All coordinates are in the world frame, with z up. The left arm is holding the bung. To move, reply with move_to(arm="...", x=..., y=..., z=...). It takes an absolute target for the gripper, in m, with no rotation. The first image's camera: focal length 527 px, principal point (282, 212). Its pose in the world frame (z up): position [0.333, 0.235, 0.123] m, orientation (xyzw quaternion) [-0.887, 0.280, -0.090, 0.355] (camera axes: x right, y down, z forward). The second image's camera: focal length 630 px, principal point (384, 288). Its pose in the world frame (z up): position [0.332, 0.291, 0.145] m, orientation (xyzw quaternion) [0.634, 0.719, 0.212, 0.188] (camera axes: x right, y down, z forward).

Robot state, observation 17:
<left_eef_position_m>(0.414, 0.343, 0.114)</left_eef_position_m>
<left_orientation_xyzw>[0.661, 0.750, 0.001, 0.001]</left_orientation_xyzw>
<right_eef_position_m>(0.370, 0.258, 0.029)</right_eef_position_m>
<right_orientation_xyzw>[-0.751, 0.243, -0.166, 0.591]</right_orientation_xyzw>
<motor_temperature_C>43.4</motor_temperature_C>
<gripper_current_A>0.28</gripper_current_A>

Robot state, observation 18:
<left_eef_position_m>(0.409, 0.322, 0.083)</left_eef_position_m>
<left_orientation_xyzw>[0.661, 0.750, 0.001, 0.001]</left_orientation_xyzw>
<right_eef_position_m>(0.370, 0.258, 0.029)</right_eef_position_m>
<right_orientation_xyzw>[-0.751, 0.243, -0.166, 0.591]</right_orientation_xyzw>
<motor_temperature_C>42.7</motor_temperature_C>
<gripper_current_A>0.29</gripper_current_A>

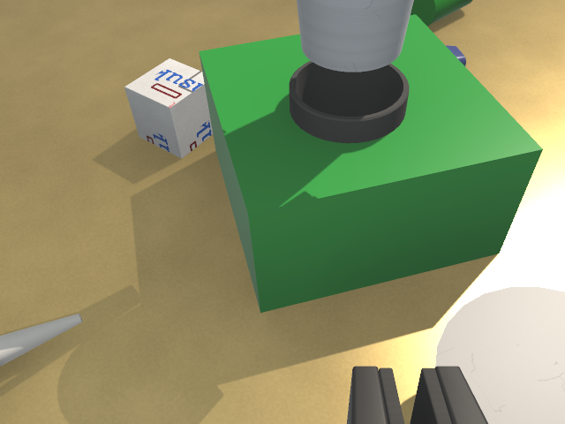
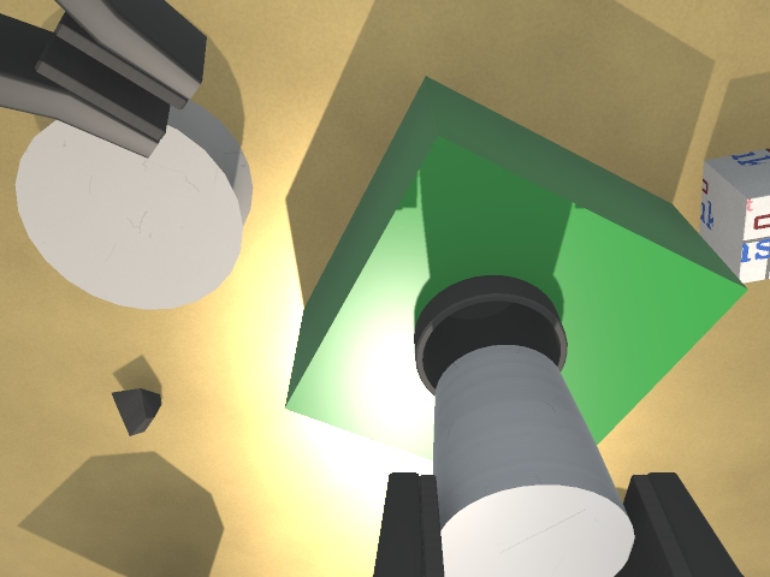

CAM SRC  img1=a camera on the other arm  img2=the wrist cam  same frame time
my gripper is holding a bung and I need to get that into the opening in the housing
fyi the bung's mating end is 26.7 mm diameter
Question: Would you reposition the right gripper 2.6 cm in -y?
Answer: move_to(arm="right", x=0.370, y=0.232, z=0.029)

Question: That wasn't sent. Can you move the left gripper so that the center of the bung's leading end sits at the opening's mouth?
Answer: move_to(arm="left", x=0.409, y=0.322, z=0.072)
